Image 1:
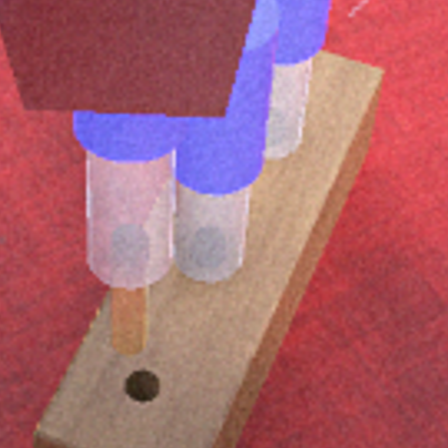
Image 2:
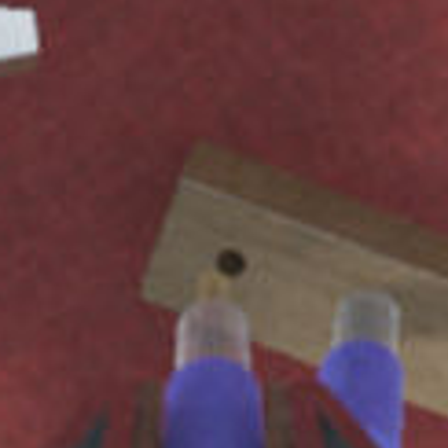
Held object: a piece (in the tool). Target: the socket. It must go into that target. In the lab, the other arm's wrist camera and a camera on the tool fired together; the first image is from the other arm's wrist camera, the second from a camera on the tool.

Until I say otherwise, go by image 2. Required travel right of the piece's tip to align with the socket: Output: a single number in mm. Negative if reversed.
1.4

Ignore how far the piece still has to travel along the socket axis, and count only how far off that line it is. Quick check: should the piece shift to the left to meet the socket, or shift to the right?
It should shift to the right.

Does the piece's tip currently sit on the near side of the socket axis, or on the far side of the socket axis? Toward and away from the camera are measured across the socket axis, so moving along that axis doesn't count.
near side

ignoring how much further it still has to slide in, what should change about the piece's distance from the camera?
make it farther

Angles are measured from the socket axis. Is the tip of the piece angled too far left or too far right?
Too far left

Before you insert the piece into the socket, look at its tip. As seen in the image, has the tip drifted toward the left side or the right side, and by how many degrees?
The left side, 7 degrees

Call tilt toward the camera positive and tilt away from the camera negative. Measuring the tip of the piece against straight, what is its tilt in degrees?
-2°

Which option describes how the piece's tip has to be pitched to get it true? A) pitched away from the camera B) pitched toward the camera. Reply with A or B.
B
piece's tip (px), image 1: (129, 342)
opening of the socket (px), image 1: (142, 386)
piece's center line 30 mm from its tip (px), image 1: (130, 137)
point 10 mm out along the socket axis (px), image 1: (143, 339)
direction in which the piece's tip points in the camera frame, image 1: [0.00, 0.61, 0.79]
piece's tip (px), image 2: (213, 284)
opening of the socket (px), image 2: (230, 263)
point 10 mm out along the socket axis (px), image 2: (221, 293)
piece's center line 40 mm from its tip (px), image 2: (213, 434)
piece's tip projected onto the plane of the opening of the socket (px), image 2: (223, 253)
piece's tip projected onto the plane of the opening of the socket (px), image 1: (129, 392)
